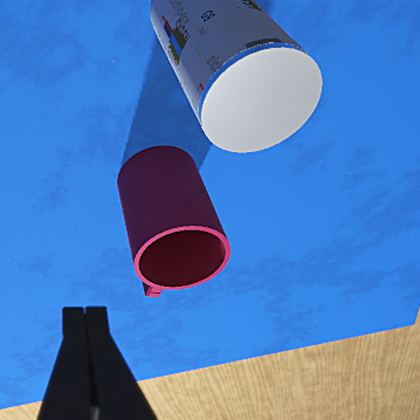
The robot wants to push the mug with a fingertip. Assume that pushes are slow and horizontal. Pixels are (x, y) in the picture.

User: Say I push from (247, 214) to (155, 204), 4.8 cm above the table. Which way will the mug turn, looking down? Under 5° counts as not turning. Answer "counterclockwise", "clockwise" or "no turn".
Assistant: counterclockwise
